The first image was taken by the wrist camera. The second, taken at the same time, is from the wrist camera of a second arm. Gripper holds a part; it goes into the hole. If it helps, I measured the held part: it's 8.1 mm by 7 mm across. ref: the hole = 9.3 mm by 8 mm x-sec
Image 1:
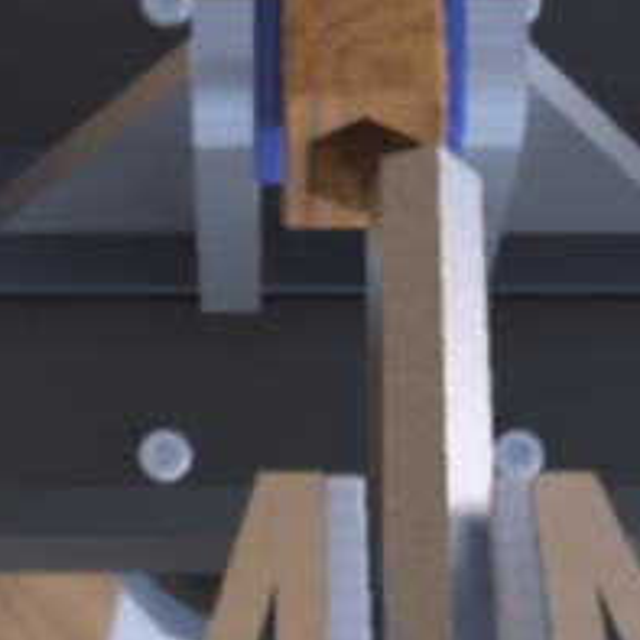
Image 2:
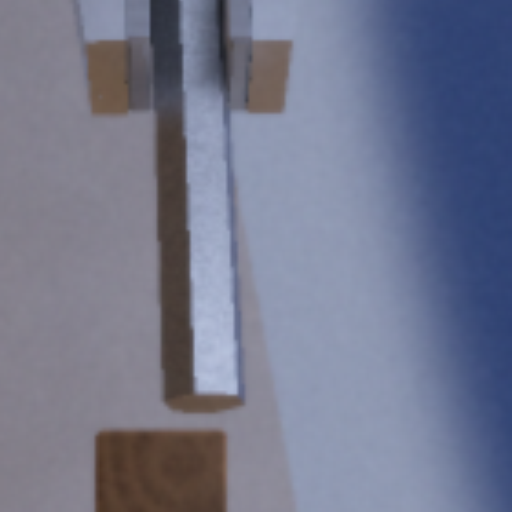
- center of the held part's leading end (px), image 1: (423,189)
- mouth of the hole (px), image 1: (363,166)
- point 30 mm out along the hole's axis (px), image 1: (372,489)
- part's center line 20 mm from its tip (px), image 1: (427,384)
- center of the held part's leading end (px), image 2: (204,403)
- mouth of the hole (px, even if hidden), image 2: (161,439)
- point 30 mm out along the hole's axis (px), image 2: (159,133)
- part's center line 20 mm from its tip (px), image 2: (196,205)
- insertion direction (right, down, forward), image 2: [0.01, 0.96, -0.29]
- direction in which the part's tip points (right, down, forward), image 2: [0.03, 0.93, -0.37]
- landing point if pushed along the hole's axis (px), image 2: (204,440)
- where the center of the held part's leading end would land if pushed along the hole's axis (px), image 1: (421,154)

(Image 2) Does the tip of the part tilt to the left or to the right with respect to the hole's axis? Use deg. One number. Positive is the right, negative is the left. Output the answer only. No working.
1

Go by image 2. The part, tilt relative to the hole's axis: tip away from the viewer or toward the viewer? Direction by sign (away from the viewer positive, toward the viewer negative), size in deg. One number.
-5

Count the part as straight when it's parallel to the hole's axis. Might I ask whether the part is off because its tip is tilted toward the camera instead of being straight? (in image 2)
Yes

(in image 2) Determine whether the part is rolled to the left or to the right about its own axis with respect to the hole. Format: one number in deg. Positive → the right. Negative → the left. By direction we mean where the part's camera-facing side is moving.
-13

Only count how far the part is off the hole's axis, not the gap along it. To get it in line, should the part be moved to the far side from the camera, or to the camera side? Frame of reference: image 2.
To the camera side, 1.2 mm.

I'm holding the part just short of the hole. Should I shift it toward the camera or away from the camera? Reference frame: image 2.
I should shift it toward the camera.

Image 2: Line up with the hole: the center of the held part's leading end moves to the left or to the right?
left

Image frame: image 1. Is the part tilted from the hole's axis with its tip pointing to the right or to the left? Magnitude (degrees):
1° right
